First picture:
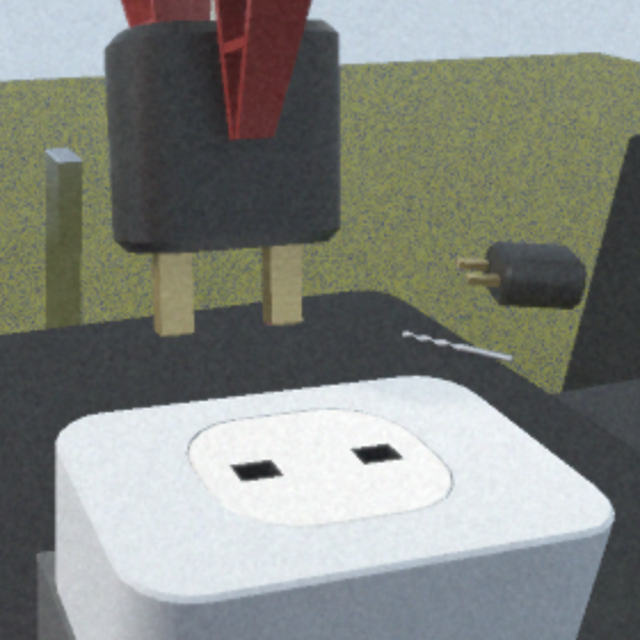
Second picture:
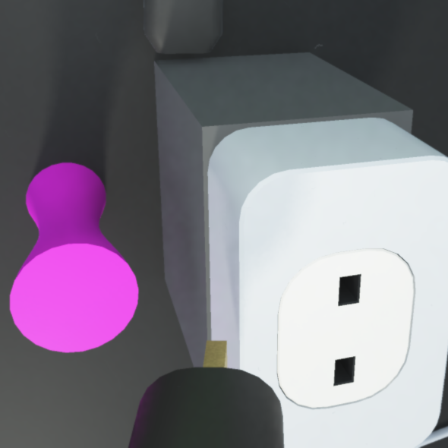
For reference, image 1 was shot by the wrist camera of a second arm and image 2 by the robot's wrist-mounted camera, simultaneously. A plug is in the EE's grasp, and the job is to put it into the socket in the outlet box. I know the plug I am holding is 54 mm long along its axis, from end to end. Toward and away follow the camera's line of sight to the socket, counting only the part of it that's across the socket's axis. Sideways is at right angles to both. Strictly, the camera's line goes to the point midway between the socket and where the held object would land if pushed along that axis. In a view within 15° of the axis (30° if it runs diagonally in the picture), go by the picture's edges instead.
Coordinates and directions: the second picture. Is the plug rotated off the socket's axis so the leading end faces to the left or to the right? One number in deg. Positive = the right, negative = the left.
+15
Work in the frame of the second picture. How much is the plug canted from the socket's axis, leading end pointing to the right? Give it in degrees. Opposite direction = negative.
+15
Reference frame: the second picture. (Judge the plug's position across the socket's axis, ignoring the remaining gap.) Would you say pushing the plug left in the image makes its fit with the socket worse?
Yes
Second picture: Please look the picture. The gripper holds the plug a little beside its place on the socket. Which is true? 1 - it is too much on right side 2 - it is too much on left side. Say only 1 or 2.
2
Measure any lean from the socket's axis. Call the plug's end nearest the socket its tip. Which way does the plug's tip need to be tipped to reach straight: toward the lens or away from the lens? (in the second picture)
Toward the lens, by 7°.
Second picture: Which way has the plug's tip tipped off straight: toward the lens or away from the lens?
Away from the lens, by 7°.
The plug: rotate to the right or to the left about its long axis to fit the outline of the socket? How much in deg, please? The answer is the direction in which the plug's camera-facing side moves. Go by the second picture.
1° right
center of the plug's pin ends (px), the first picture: (229,329)
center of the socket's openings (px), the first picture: (317,462)
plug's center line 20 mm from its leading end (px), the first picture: (226,222)
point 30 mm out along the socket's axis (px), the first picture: (341,295)
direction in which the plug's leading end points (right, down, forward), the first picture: [0.06, 0.98, 0.20]
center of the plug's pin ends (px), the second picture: (218,397)
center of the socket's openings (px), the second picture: (346,331)
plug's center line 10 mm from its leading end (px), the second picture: (215,431)
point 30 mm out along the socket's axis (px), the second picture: (408,418)
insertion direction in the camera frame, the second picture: [-0.29, -0.35, 0.89]
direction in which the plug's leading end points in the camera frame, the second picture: [0.00, -0.36, 0.93]
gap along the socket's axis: 10.1 mm
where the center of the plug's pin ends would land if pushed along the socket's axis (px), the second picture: (208,367)
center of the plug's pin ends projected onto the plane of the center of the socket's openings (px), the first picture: (225,376)
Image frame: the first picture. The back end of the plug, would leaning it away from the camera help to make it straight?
No
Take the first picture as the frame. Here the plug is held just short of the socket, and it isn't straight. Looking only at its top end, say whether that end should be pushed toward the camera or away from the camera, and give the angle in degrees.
Toward the camera, 15°
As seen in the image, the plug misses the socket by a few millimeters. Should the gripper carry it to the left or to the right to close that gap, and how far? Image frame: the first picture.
To the right, 17.9 mm
